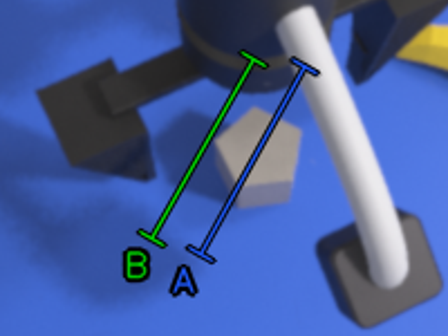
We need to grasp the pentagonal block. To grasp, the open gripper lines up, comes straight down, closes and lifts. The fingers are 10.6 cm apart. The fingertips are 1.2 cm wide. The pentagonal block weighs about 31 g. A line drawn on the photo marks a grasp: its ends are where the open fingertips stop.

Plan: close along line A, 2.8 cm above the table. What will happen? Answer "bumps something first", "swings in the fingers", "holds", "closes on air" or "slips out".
holds
